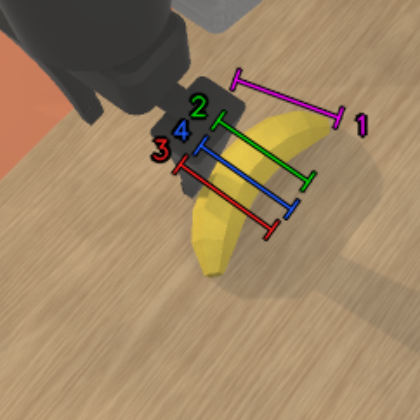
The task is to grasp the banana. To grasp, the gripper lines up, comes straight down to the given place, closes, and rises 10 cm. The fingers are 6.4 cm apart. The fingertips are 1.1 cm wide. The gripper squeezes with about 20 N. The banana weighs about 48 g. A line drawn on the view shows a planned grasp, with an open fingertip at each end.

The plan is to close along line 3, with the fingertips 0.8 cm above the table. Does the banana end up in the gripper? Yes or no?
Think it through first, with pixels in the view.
Open fingertips: (180, 164) and (271, 229)
Way in: clear.
The fingers overlap it by 1.8 cm from their tips.
Width at the pads: 3.1 cm
Once gripped, the pads press on it about 10° from head-on.
Weight: about 48 g
Center of mass: (249, 175), 1.6 cm horizontally from the middle of where it's gripped
The pads can hold that.
Answer: Yes
